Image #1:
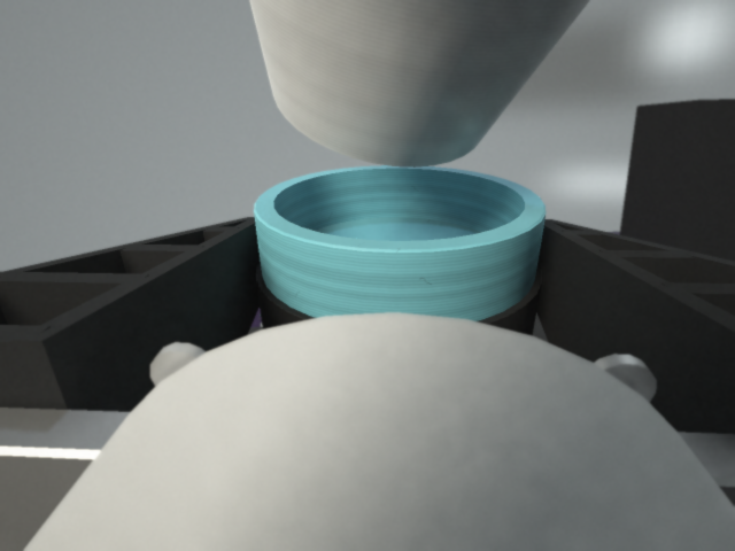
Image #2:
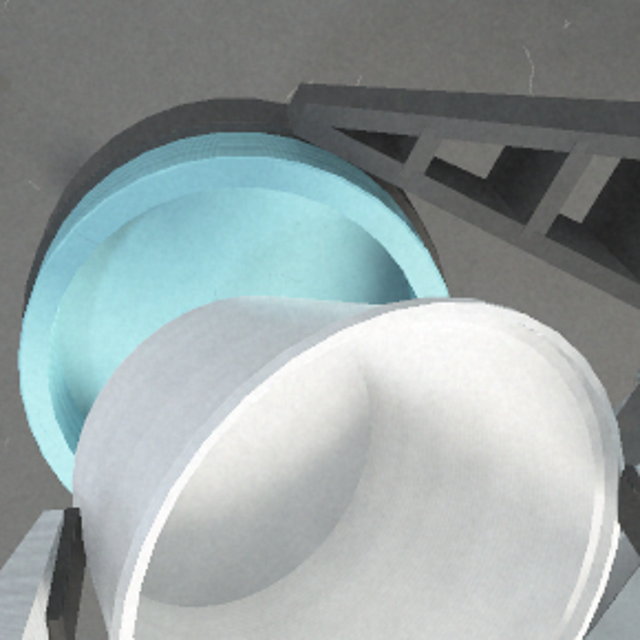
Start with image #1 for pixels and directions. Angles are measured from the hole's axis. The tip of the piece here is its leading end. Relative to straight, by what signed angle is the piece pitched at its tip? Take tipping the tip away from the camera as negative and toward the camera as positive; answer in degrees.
-24°
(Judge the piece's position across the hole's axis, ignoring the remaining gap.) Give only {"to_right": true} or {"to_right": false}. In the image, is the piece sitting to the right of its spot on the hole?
{"to_right": false}
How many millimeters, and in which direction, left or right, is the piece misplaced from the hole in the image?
3.5 mm, left
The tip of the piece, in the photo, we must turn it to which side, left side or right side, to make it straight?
right
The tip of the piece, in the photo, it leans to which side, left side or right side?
left
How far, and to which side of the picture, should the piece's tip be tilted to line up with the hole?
12° to the right
